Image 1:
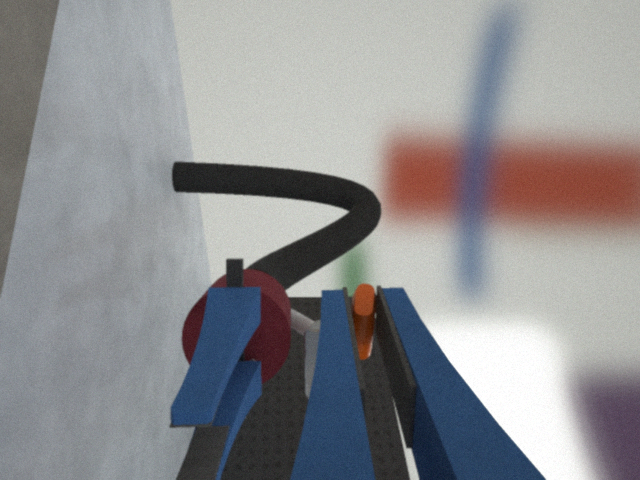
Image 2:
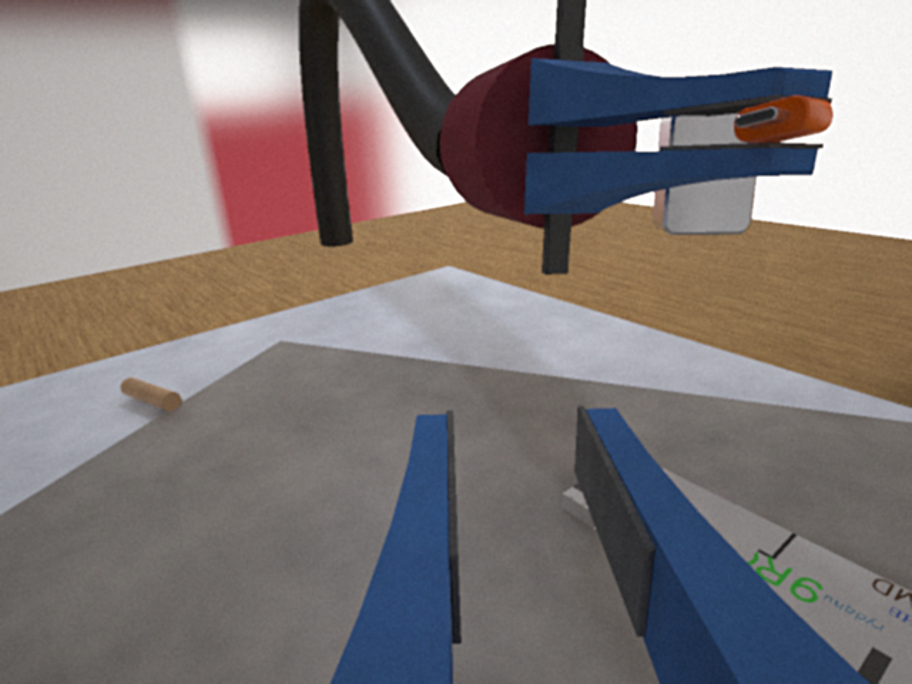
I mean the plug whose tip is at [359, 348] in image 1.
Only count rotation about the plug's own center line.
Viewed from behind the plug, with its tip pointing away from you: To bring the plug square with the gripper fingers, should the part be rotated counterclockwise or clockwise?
counterclockwise
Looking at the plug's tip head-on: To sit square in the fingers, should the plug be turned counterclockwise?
no
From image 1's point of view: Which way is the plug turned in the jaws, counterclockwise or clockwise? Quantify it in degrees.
clockwise, 12°
